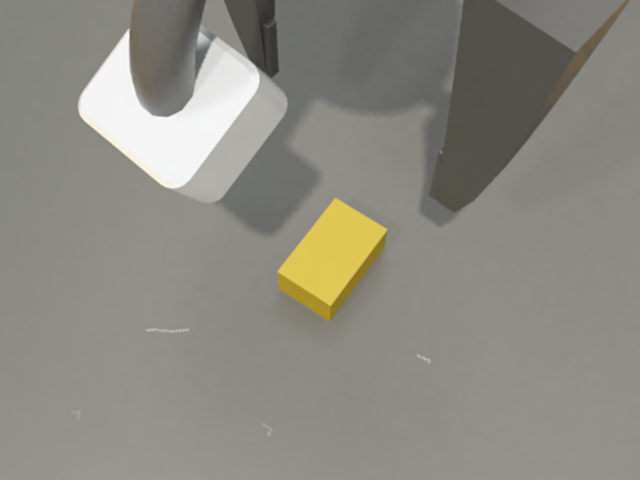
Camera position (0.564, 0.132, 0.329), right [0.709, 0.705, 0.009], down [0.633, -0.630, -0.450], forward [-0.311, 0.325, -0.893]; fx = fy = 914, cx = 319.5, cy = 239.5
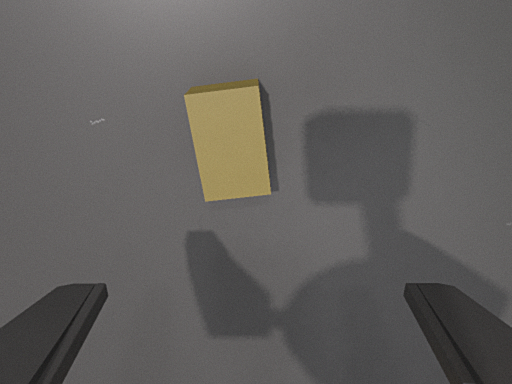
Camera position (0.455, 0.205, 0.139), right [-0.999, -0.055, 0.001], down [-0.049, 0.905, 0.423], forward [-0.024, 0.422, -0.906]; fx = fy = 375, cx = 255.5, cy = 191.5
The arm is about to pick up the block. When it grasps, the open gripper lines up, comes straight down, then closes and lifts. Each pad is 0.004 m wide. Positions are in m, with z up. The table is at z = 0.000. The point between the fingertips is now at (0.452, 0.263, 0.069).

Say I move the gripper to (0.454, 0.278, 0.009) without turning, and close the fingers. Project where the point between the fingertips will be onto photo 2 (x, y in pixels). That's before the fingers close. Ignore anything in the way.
(247, 217)

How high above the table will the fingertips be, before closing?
0.009 m

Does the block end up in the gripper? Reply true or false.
false
